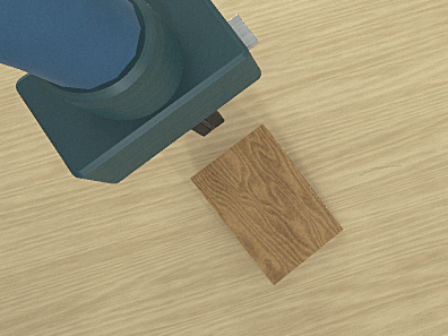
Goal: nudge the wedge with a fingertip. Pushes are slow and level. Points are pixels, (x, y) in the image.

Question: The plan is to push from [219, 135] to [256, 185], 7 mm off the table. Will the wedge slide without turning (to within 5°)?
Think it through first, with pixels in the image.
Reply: In the image, it goes mostly down.
The center of mass is at [259, 190].
The push's line passes through the center of mass.
Pushing down, through the center of mass, slides it with almost no turn.
Answer: Yes
